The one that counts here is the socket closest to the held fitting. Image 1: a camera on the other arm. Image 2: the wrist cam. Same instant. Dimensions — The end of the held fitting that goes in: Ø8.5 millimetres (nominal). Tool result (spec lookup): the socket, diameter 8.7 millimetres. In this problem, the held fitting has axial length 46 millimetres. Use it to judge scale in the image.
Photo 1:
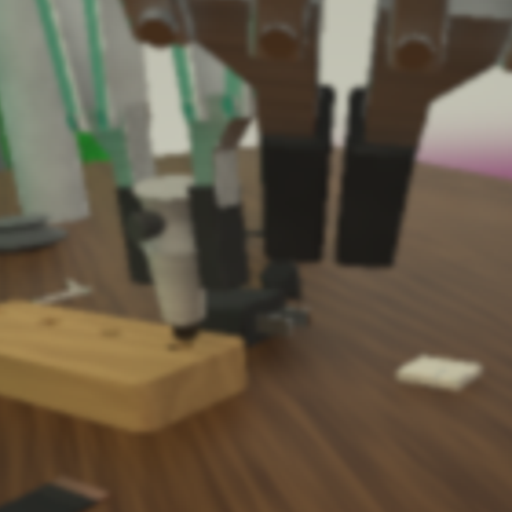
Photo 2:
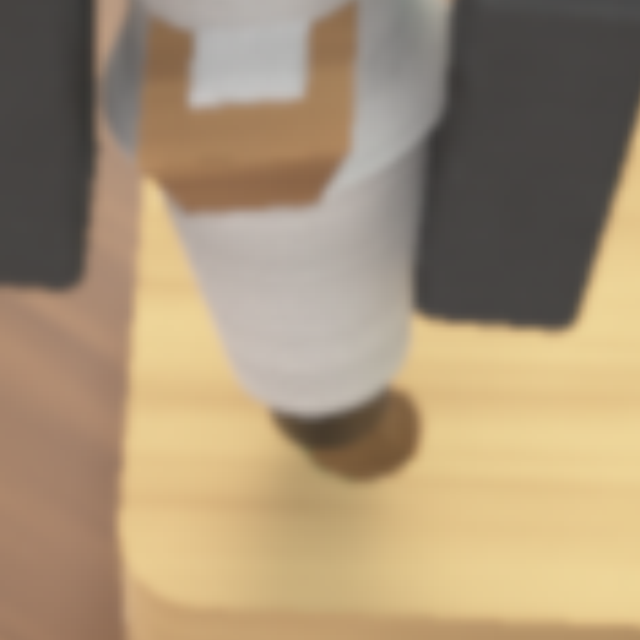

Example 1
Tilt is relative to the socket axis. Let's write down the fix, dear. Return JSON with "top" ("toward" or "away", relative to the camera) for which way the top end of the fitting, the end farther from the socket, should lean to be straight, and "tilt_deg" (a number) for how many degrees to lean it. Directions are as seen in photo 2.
{"top": "toward", "tilt_deg": 5}
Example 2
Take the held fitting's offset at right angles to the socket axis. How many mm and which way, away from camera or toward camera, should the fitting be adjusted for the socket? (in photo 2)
0.8 mm away from the camera.
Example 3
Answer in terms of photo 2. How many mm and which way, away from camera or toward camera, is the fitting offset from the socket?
0.8 mm toward the camera.
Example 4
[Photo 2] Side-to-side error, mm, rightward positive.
-2.4 mm
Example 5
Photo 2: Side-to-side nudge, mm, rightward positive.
2.4 mm
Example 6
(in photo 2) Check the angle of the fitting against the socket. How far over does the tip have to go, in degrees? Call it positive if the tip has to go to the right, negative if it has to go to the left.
-9°
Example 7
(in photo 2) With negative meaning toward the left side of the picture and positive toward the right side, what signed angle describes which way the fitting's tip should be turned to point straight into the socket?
-9°
